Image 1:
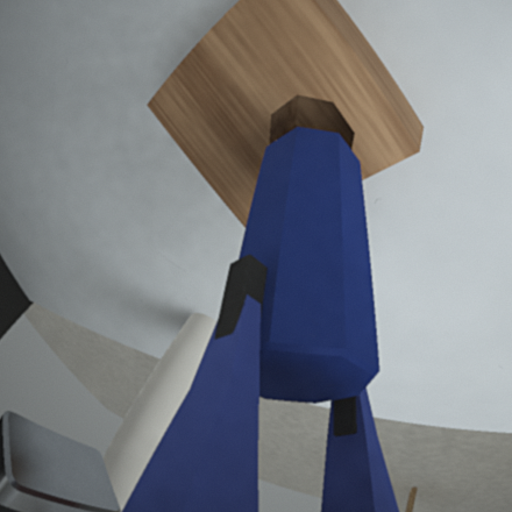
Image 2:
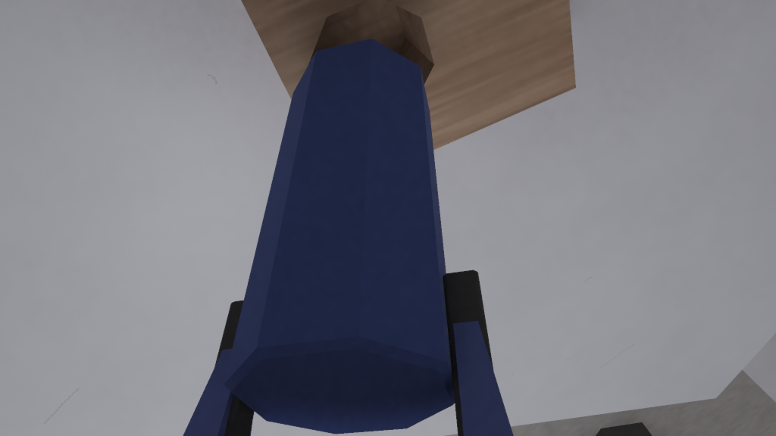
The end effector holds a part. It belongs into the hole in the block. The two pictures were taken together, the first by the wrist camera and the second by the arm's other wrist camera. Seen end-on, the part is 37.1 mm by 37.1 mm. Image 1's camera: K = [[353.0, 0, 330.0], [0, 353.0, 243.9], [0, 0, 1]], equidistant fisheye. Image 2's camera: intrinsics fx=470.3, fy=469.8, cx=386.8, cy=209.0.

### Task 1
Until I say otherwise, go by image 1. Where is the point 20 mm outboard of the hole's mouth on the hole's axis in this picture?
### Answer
(292, 156)
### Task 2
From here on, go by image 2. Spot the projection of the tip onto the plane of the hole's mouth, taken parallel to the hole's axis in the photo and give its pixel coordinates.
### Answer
(351, 80)
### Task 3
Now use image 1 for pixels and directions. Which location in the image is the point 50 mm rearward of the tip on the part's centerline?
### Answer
(303, 264)
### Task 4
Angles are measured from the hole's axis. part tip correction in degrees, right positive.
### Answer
16.2
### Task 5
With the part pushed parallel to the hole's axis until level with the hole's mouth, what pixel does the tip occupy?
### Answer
(323, 152)
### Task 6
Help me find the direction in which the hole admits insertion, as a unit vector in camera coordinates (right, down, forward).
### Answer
[0.28, -0.59, 0.76]
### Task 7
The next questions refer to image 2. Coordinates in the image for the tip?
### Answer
(362, 100)
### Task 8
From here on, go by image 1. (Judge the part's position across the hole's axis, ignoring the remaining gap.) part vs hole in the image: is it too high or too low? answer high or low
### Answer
low
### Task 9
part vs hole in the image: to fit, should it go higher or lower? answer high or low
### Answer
high
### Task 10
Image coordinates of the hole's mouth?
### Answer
(309, 139)
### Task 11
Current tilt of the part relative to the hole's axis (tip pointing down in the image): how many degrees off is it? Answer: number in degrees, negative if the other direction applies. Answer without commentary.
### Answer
-9.8
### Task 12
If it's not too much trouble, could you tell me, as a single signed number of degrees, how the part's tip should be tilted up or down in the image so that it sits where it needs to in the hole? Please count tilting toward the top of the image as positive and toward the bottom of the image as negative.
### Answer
-9.8°
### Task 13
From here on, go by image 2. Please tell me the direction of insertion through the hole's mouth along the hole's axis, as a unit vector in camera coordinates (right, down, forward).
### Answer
[-0.25, -0.56, 0.79]
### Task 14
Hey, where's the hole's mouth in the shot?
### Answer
(373, 65)
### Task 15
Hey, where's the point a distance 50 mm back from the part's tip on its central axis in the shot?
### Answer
(354, 230)
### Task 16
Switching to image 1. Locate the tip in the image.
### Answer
(310, 167)
